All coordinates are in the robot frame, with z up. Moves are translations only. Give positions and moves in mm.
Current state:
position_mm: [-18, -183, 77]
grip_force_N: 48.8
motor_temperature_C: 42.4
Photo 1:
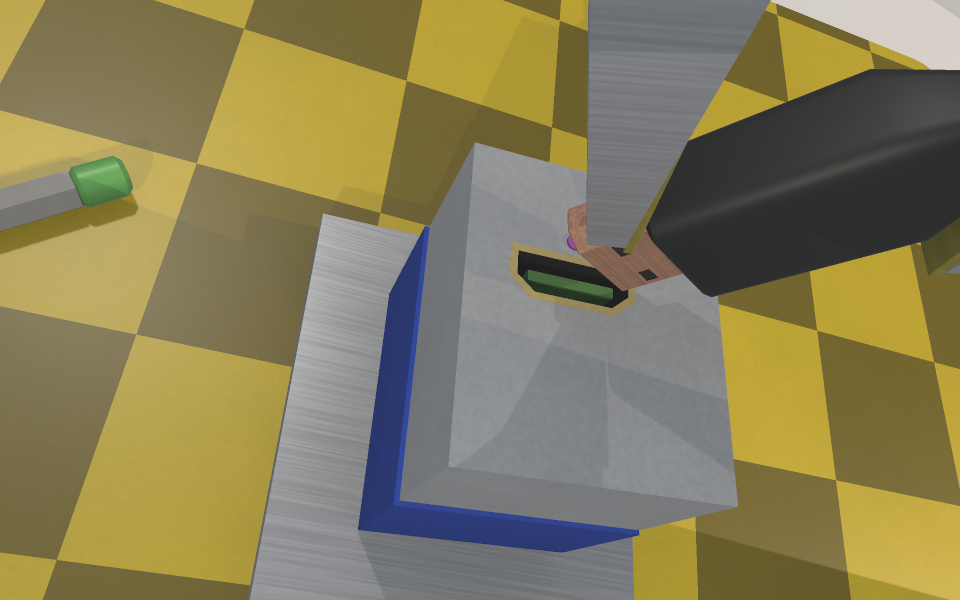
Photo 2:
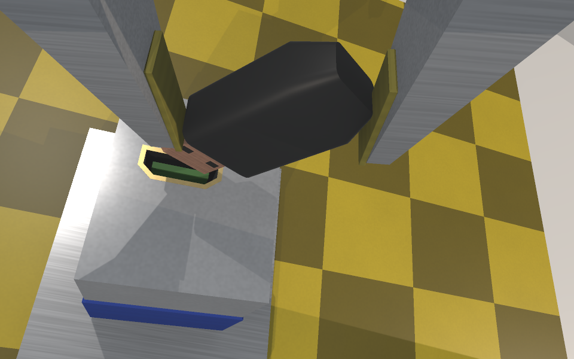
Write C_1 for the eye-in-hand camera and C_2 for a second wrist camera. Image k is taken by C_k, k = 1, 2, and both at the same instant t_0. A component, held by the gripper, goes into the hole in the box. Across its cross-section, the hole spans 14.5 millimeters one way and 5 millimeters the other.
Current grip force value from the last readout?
48.8 N
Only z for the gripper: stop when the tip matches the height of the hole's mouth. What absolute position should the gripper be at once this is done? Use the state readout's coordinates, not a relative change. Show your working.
Now at [-18, -183, 77]
Move by [0, 0, -6]
x: -18 + 0 = -18
y: -183 + 0 = -183
z: 77 - 6 = 71
So: [-18, -183, 71]
